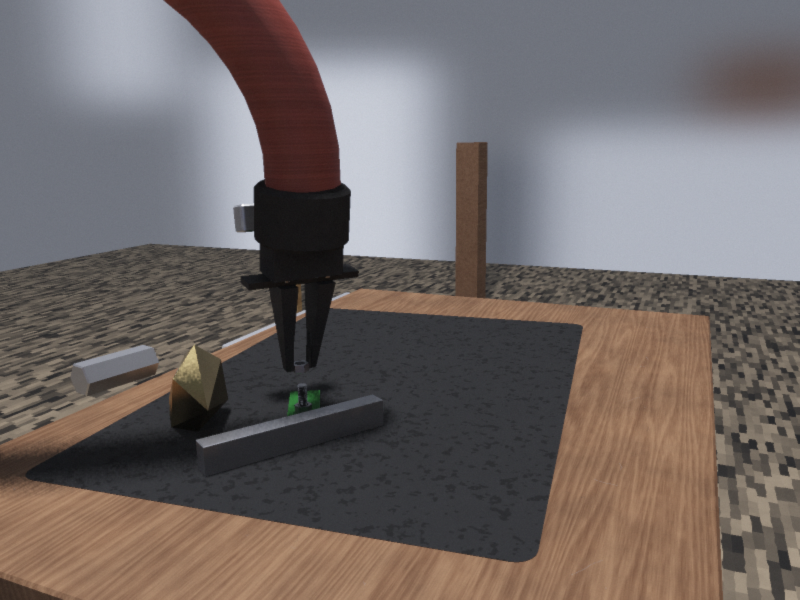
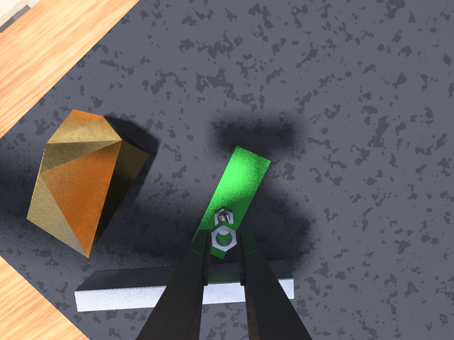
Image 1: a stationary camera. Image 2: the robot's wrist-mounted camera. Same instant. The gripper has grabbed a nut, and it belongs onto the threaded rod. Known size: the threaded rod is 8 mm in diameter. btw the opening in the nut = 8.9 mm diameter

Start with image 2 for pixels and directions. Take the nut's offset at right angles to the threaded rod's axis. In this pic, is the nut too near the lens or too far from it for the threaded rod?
Too near
